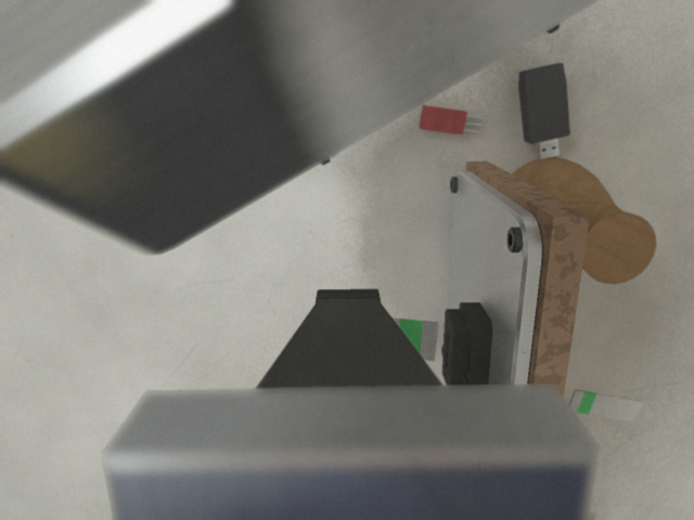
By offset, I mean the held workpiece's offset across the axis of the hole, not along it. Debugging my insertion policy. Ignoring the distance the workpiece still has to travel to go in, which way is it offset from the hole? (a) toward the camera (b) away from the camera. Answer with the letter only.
a

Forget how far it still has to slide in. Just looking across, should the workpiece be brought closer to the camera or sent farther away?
farther away

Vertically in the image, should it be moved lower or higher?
Lower

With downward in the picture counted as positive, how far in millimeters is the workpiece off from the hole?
-2.9 mm

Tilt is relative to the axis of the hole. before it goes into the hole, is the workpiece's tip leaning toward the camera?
yes

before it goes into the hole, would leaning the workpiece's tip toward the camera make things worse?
yes

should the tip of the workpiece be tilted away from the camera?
yes

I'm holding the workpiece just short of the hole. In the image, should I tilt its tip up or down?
Up

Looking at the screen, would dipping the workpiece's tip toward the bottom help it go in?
No
